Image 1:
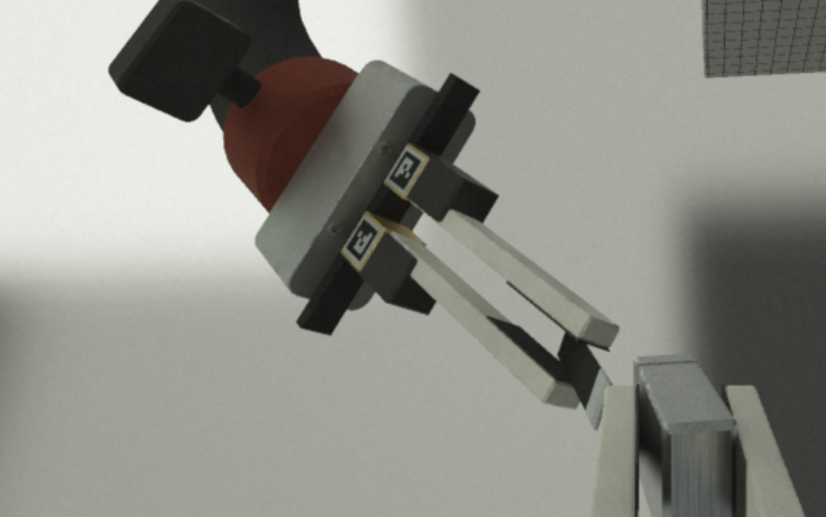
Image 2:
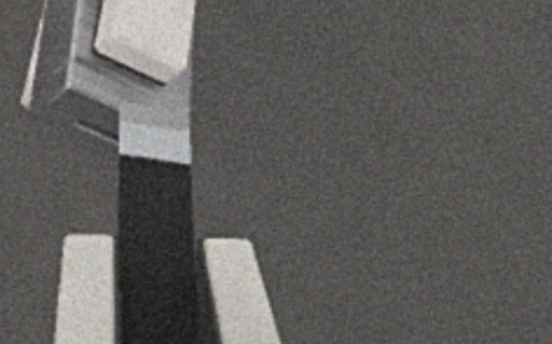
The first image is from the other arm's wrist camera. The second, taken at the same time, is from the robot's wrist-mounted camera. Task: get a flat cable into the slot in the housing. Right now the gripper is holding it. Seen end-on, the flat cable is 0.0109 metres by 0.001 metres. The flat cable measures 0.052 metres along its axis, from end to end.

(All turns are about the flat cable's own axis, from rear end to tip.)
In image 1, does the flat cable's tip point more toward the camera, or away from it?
toward
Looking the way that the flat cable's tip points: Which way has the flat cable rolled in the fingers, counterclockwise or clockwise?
clockwise
